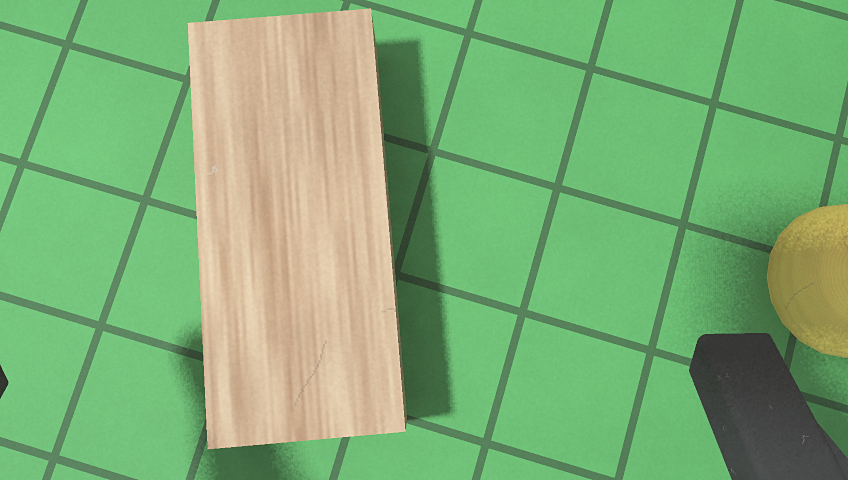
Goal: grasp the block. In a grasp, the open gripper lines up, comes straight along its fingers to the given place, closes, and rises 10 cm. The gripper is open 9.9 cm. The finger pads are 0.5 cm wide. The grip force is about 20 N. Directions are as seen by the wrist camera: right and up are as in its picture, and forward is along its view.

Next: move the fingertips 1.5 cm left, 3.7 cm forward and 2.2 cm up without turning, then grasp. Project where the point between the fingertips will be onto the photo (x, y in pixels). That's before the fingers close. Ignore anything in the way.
[287, 212]

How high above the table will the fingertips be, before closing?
1.6 cm

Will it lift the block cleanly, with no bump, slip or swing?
Yes.

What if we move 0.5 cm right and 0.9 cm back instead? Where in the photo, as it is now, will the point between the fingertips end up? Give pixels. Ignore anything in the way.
[379, 369]

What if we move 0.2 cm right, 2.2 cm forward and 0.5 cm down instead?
[373, 365]

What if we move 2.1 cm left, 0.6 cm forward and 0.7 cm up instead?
[214, 303]

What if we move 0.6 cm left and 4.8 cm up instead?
[304, 26]

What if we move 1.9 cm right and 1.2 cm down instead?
[478, 438]
